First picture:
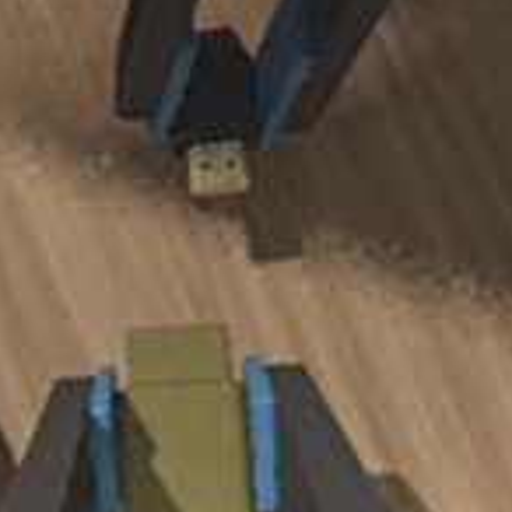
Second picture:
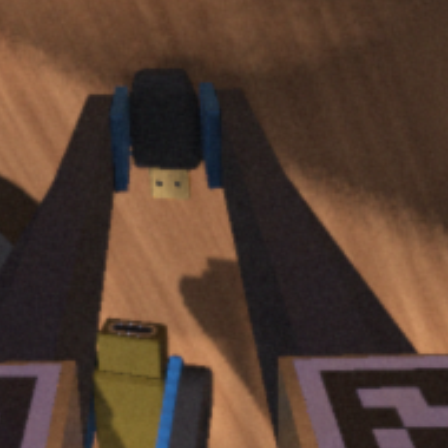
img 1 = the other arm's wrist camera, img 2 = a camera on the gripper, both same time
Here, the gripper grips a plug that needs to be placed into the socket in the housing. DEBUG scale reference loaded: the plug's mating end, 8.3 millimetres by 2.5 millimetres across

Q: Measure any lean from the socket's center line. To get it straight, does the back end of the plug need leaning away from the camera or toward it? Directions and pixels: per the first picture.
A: Away from the camera
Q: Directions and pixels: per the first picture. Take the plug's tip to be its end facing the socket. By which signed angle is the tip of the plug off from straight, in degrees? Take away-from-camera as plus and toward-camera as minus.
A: +3.9°
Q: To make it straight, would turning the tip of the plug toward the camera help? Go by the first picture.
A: Yes
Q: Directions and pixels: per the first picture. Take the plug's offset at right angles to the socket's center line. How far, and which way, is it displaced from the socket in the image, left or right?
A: 7.3 mm right
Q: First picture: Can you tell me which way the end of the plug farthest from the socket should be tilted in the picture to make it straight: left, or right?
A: Right
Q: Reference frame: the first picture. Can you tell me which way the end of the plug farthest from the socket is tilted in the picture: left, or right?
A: Left
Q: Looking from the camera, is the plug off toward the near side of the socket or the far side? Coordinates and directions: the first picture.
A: Far side
